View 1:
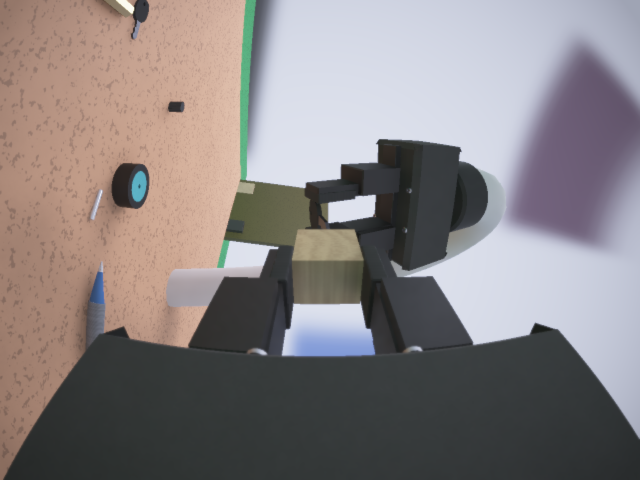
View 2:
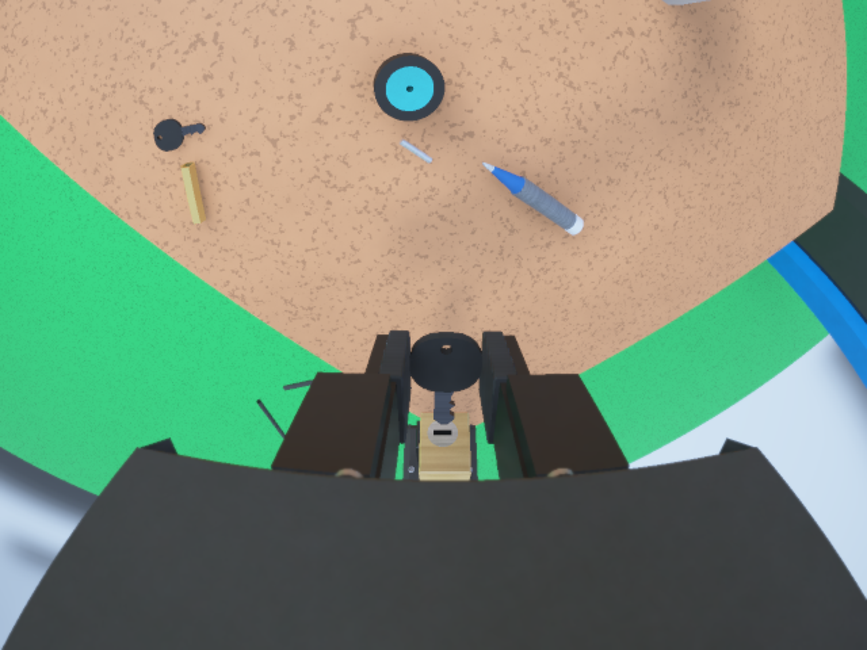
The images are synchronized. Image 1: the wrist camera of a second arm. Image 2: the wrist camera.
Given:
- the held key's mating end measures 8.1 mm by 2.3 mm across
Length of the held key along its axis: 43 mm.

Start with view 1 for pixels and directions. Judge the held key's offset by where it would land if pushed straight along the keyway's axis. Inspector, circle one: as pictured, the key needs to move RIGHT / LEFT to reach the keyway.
Left
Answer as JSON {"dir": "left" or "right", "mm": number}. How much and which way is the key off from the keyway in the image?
{"dir": "right", "mm": 6}
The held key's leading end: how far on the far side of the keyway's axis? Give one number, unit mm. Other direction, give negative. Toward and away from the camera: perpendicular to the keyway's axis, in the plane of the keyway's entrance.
0
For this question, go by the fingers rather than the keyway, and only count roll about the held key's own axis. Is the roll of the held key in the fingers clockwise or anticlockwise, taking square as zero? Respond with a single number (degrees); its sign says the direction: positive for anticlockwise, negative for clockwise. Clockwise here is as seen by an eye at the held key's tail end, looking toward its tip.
0
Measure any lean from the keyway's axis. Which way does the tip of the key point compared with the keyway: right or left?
Right
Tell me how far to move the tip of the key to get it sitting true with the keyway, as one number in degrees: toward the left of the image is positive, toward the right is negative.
16°
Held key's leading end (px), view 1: [328, 229]
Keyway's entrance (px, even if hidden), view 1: [318, 246]
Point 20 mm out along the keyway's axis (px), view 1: [318, 232]
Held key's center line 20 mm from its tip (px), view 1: [319, 219]
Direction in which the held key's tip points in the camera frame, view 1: [0.28, 0.38, -0.88]
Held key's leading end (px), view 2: [444, 422]
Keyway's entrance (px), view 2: [442, 432]
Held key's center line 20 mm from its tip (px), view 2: [445, 386]
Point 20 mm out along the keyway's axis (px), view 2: [443, 414]
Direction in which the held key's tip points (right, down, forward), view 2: [0.00, 0.82, 0.58]
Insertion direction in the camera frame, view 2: [0.01, 0.62, 0.78]
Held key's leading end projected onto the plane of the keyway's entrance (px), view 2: [443, 444]
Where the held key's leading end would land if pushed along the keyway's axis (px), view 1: [329, 246]
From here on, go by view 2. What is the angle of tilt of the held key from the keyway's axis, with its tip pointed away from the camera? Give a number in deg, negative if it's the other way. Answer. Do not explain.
-16
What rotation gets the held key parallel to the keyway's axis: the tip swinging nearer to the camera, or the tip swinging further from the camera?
Further
